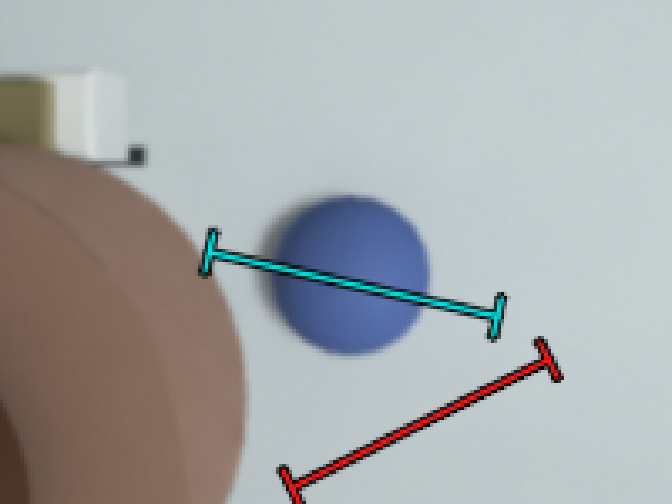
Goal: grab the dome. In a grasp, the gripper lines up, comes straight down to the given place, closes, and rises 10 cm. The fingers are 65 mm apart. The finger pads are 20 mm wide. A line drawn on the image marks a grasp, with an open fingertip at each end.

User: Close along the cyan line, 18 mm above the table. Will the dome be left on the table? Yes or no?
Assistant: Yes
